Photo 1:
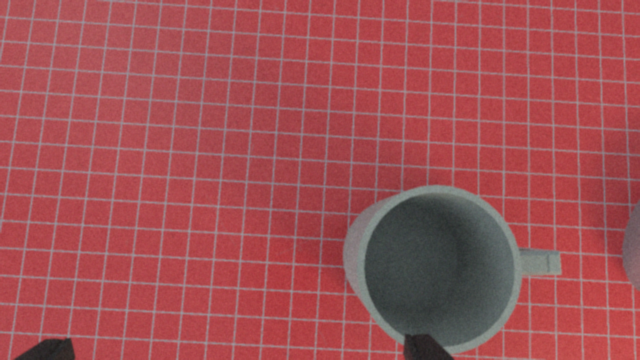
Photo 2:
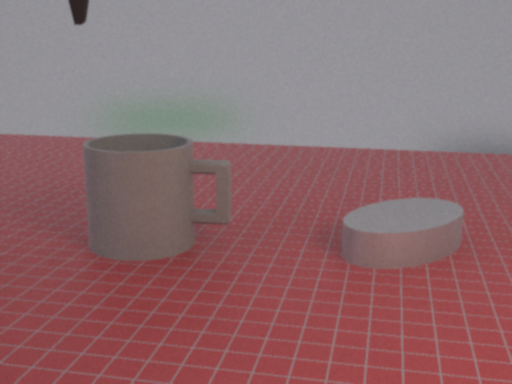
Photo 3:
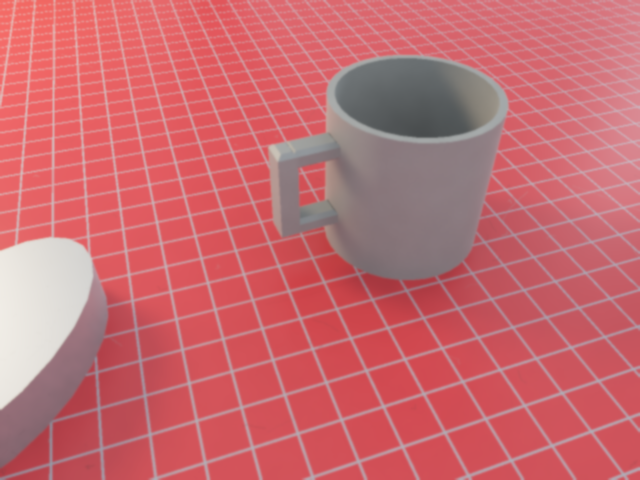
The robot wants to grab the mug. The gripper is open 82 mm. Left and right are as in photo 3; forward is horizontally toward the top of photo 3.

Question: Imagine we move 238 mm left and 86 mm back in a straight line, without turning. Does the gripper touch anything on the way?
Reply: No
